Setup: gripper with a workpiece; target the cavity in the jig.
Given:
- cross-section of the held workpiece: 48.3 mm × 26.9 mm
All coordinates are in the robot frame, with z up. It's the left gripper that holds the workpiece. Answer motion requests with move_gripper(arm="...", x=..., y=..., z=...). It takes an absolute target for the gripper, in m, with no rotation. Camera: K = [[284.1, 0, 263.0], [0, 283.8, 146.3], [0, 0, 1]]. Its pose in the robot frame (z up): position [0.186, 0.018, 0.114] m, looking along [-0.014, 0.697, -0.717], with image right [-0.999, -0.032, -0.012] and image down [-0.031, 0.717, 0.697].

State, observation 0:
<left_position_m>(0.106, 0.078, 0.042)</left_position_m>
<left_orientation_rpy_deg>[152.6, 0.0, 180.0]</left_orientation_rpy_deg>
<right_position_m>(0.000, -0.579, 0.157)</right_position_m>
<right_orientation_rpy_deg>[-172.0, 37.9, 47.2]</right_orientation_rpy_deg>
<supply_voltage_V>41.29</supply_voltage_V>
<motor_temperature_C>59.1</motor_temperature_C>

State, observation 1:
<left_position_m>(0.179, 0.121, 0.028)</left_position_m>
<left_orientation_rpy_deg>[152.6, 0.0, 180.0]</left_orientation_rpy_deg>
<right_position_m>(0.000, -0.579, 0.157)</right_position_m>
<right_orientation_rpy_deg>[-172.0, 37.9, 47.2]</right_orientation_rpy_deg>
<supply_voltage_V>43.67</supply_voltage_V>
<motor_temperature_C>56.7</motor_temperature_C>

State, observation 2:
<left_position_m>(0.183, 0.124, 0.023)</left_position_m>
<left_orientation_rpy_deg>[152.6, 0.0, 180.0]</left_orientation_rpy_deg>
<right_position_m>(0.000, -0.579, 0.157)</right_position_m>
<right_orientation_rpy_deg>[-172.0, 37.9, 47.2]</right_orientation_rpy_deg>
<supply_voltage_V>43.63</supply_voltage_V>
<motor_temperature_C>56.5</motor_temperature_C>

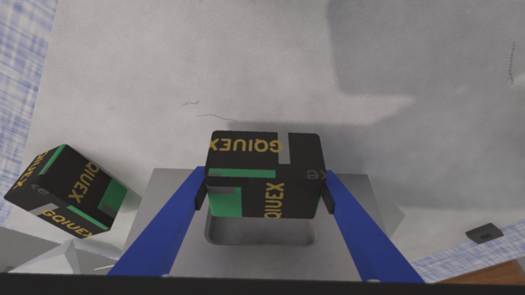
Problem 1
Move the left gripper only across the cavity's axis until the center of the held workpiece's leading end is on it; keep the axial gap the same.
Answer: move_gripper(arm="left", x=0.183, y=0.124, z=0.023)

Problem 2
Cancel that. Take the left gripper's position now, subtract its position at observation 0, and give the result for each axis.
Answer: (0.077, 0.046, -0.019)

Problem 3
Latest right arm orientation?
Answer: [-172.0, 37.9, 47.2]

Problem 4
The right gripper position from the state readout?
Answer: (0.000, -0.579, 0.157)
